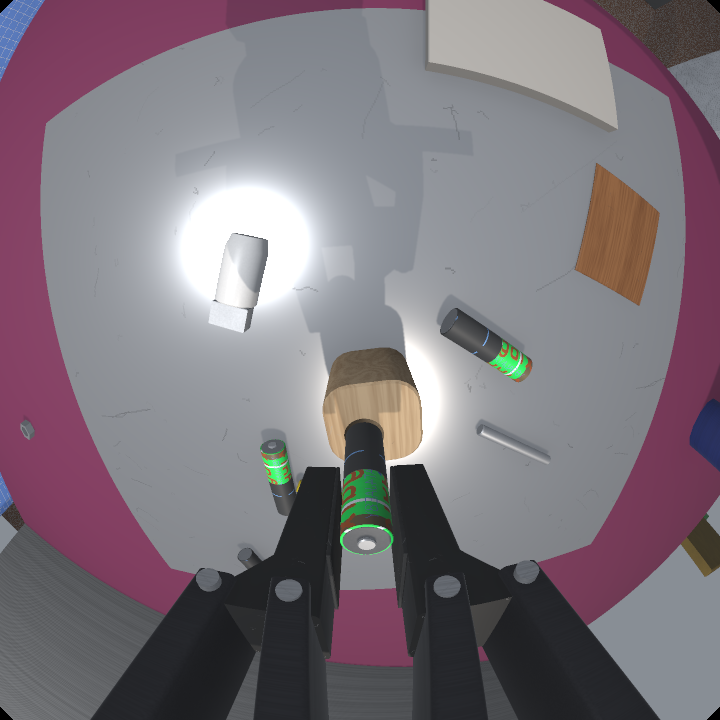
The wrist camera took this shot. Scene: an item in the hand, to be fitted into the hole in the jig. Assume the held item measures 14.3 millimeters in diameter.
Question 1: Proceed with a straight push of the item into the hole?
Yes. It's lined up and straight, so slide it straight in.
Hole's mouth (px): (364, 435)
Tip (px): (364, 436)
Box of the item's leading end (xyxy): [345, 421, 382, 451]
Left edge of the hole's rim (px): (344, 435)
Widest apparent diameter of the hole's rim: 40 px
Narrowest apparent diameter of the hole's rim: 33 px
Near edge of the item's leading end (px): (363, 421)
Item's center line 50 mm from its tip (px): (366, 541)
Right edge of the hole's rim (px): (384, 434)
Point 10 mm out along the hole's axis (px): (364, 450)
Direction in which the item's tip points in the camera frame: [0.00, -0.35, 0.93]
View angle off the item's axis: 35 degrees
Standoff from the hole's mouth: 1.1 mm
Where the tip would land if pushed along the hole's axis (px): (364, 435)
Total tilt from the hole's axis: 0 degrees
